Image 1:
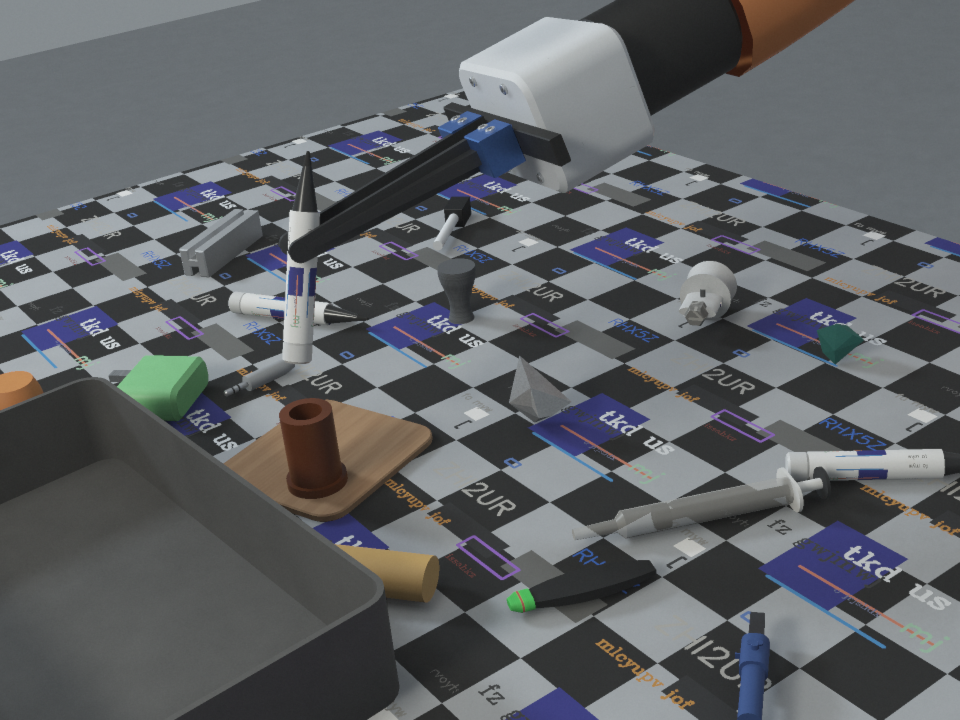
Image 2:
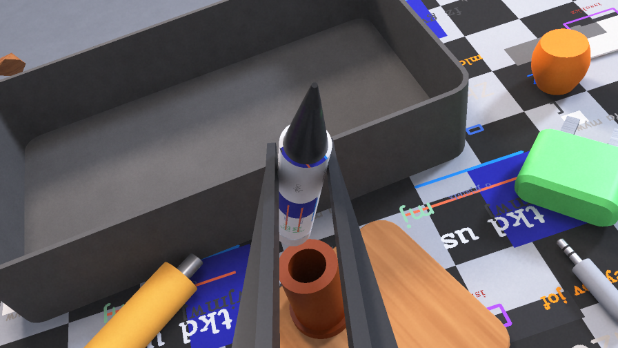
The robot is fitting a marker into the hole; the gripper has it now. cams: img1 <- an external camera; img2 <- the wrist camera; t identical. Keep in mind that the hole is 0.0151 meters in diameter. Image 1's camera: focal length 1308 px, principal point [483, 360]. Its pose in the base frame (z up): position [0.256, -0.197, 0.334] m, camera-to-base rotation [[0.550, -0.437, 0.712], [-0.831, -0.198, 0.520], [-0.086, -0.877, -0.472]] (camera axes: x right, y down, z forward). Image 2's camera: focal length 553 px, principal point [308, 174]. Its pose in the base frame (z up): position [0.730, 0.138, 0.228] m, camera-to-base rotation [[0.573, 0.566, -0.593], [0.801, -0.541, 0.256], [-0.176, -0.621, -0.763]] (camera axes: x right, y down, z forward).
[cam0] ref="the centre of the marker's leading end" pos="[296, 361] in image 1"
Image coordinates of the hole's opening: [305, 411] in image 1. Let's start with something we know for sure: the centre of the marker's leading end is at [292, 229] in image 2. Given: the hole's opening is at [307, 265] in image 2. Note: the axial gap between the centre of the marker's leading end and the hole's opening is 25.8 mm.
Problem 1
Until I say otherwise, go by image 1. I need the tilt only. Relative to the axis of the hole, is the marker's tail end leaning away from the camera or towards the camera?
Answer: away
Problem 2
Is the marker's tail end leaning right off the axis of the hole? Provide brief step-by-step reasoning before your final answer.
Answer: Lower end at [296, 361]
50 mm back along its center line: [302, 249]
If it were straight, that would be at [278, 258]
The difference has a component of 25.6 px right
At about 2.35 px/mm, that's 25.6 / 2.35 = 10.9 mm
Its tail end leans asin(10.9 / 50) = 13° that way, so its lower end points left
Final answer: yes
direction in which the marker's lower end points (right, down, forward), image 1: [-0.08, 0.98, 0.17]
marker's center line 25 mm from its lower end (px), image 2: [296, 204]
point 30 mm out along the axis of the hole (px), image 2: [291, 222]
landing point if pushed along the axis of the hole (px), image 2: [305, 265]
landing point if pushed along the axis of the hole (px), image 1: [305, 412]
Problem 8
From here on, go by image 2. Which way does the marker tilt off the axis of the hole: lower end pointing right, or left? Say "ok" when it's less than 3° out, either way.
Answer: left
